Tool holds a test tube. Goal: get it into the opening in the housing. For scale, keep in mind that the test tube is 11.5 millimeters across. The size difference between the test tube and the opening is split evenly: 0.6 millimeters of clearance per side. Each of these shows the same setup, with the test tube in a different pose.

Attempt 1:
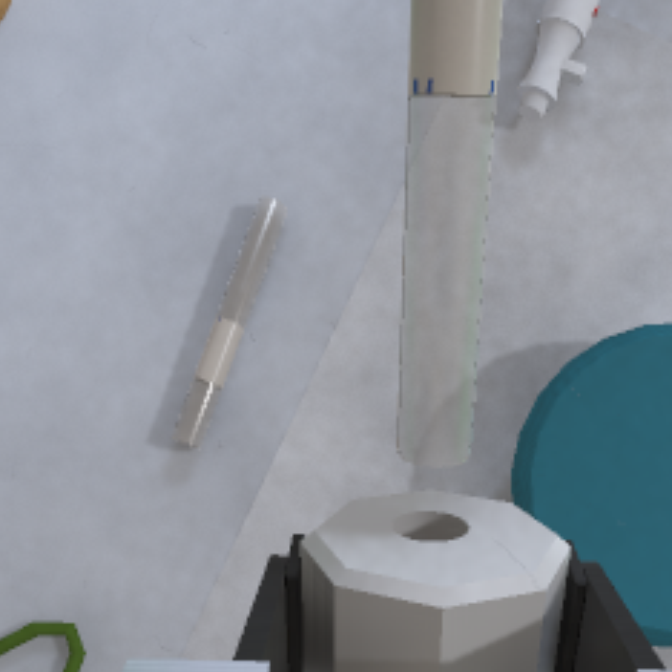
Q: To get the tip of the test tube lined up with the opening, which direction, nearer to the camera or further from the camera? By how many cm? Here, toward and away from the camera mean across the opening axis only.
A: 0.0 cm
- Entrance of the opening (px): [429, 525]
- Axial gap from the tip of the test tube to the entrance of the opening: 1.2 cm

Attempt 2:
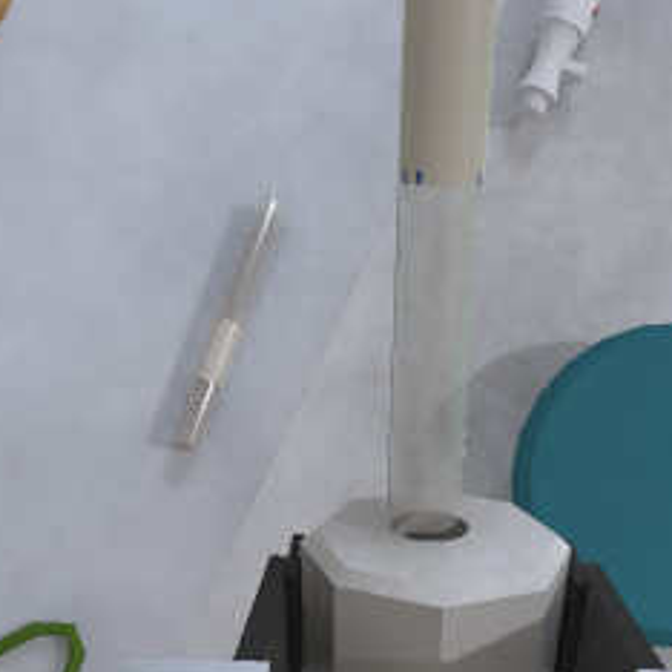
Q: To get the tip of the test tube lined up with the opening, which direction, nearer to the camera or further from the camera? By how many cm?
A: Further, 0.1 cm
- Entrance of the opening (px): [429, 525]
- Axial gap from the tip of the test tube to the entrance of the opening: 0.1 cm

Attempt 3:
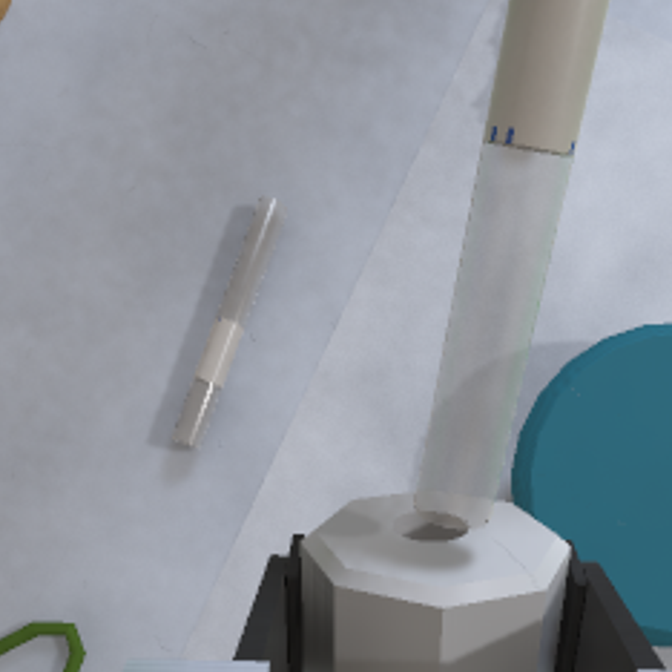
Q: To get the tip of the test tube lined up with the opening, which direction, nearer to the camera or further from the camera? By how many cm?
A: Further, 1.1 cm
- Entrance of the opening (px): [429, 525]
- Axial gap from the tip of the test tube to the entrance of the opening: 0.6 cm

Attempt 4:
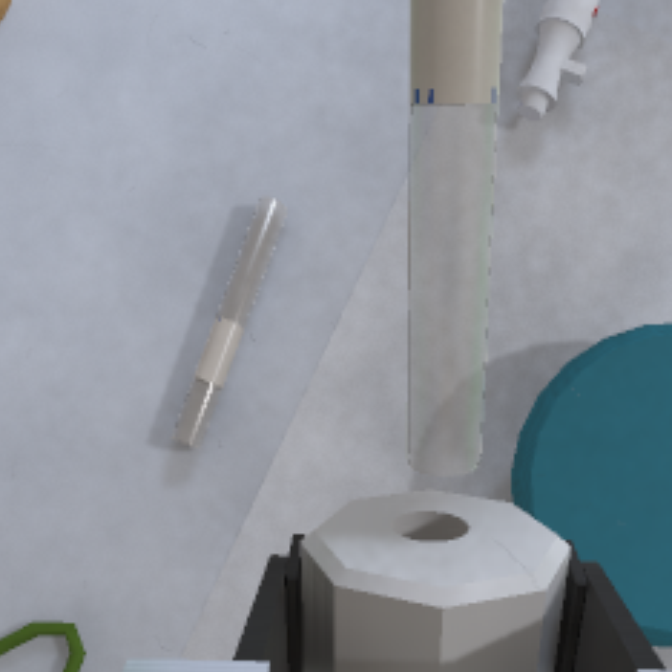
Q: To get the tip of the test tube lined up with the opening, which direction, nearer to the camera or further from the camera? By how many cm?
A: Further, 0.1 cm
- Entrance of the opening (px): [429, 525]
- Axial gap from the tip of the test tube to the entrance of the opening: 1.1 cm

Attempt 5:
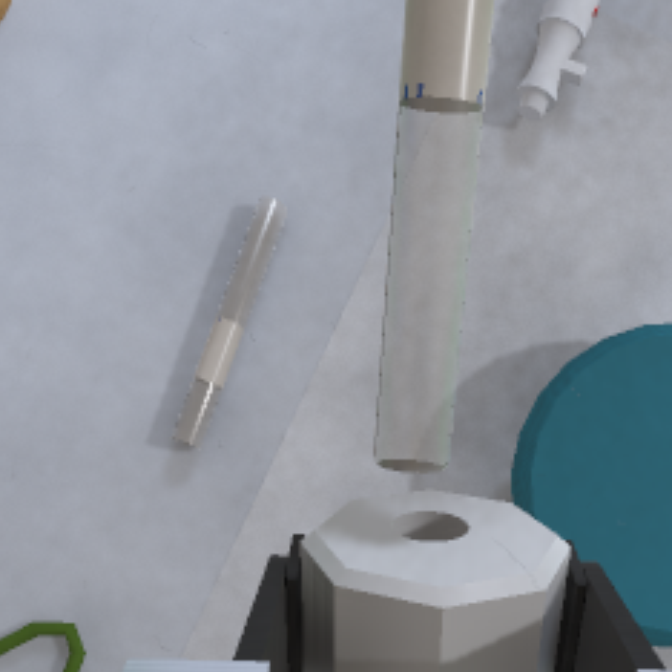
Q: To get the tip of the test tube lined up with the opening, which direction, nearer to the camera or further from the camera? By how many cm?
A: Further, 0.3 cm
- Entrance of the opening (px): [429, 525]
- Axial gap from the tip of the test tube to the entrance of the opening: 1.1 cm

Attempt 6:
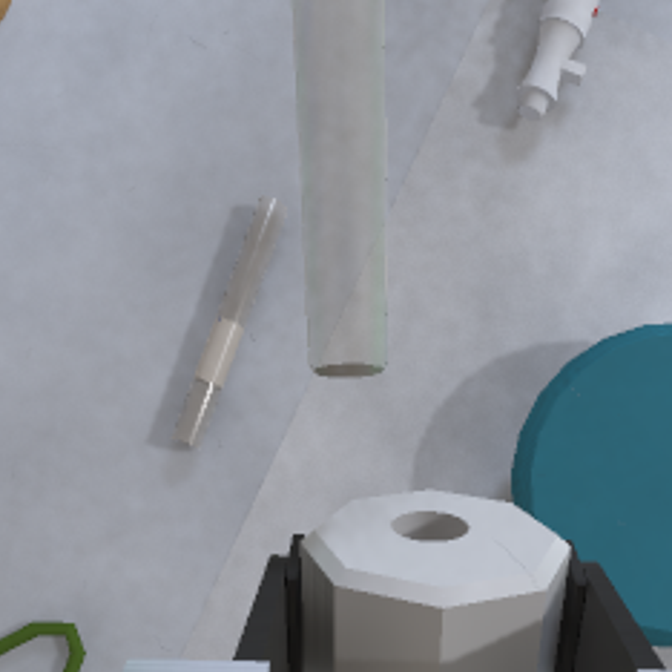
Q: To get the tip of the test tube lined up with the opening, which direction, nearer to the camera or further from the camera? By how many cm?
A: Further, 0.3 cm
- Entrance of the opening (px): [429, 525]
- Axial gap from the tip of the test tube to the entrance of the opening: 2.6 cm

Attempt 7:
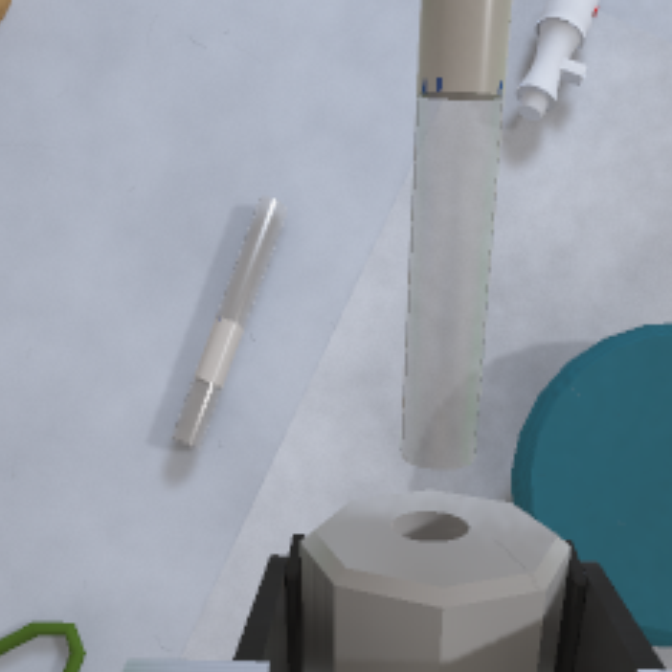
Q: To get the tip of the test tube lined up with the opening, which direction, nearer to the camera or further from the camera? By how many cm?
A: Further, 0.2 cm
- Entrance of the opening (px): [429, 525]
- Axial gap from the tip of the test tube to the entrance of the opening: 1.2 cm

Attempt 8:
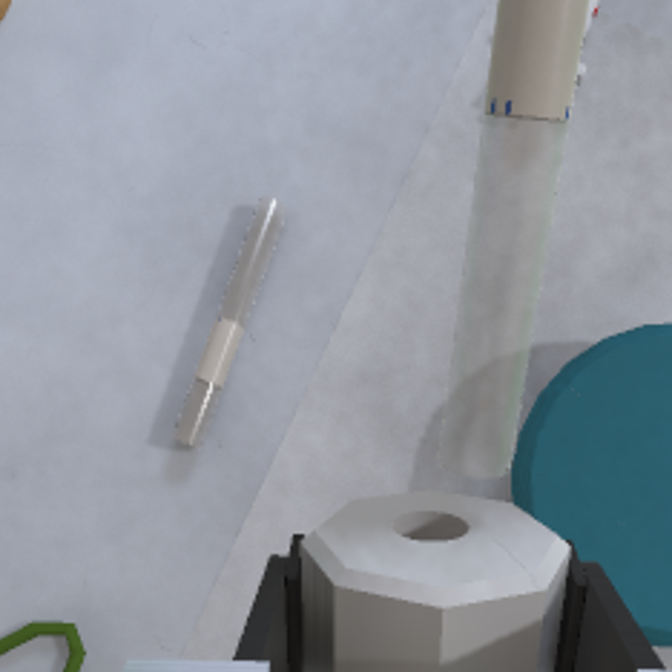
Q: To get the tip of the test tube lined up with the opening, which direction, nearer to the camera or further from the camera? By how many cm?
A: Nearer, 0.2 cm
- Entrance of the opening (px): [429, 525]
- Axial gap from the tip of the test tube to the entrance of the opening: 0.9 cm
